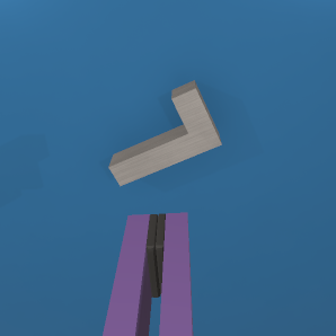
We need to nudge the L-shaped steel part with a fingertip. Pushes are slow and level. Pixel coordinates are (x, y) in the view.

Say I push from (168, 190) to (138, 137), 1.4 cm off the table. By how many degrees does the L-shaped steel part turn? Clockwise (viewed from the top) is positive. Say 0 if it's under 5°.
41
